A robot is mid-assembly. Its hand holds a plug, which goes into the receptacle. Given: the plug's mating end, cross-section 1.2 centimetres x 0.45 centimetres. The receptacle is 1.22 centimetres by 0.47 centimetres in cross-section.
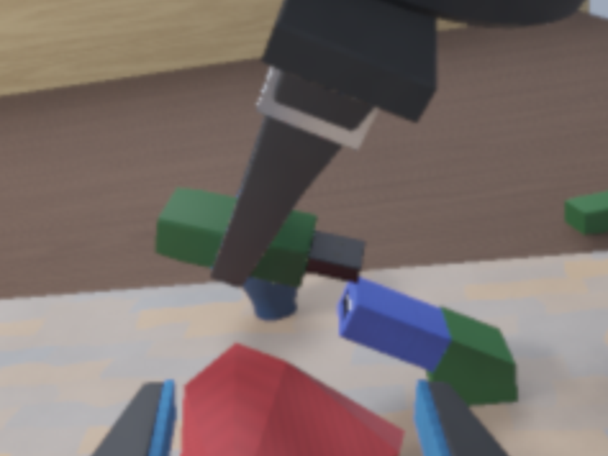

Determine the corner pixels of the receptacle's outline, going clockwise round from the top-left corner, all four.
[348, 287], [350, 307], [343, 322], [341, 301]

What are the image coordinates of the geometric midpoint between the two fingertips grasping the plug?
[237, 243]

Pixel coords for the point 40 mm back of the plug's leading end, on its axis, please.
[191, 225]

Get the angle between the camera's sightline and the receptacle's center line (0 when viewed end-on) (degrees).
77°

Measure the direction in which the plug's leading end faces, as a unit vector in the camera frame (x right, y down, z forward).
[0.97, 0.21, -0.09]

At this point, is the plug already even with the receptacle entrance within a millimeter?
no

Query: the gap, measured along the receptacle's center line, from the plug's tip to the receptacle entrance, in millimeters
8.8 mm

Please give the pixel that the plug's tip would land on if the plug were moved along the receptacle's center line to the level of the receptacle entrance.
[397, 276]

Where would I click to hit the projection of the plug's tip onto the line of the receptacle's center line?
[316, 293]

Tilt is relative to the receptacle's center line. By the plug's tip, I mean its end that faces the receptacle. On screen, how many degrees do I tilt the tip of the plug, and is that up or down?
9°, down

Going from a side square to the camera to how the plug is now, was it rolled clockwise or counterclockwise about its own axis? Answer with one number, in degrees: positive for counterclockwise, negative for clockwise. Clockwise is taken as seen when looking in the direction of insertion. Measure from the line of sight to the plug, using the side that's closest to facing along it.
-33

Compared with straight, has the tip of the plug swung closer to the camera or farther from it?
closer

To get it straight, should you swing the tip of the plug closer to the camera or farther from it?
farther

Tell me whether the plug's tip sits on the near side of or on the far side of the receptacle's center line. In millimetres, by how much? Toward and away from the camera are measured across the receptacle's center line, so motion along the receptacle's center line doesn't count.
Unclear from this view: somewhere between 42.0 mm to the near side and 28.0 mm to the near side. I'd look again from closer, or from another side.

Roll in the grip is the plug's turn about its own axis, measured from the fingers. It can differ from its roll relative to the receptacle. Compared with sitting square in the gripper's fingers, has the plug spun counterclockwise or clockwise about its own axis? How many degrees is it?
counterclockwise, 10°
